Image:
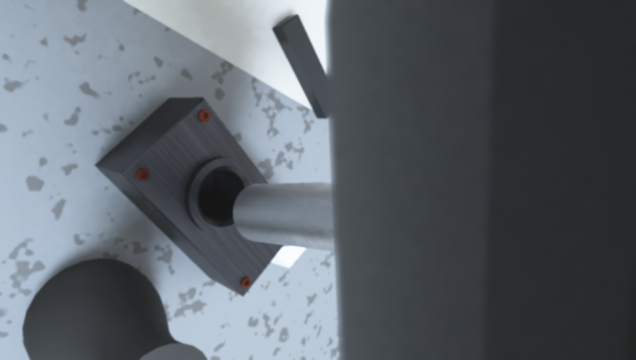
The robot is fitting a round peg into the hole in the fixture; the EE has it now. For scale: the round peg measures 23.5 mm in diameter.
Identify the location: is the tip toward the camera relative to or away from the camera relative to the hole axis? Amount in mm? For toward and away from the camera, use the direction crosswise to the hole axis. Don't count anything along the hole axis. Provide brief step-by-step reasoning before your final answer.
Tip at (257, 212), hole at (225, 196)
Gap along the axis ≈ 24.5 mm
Pushed straight in, it lands at (226, 202)
Its miss has a component of 3.1 px away from the camera
Scale that way ≈ 1.91 px/mm
Offset = 3.1 / 1.91 = 1.6 mm
So: away, 1.6 mm

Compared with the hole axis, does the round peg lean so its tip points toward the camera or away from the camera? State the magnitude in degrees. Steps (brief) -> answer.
If it were straight, the round peg would be seen about 37° from end-on
It's seen about 35° from end-on
Its tail end leans 37 - 35 = 2° toward the camera, so its tip points away from the camera
So: away, 2 degrees

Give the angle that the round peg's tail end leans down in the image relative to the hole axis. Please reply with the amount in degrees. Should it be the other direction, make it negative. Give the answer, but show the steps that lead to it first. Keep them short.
Tip at (257, 212)
30 mm back along its center line: (305, 215)
If it were straight, that would be at (305, 227)
The difference has a component of 11.5 px up in the image
At about 2.77 px/mm, that's 11.5 / 2.77 = 4.2 mm
Its tail end leans asin(4.2 / 30) = 8° that way, so its tip points down in the image
So: -8
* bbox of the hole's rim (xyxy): [200, 170, 247, 222]
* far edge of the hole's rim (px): (246, 202)
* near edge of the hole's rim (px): (202, 189)
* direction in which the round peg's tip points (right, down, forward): [-0.67, 0.02, 0.75]
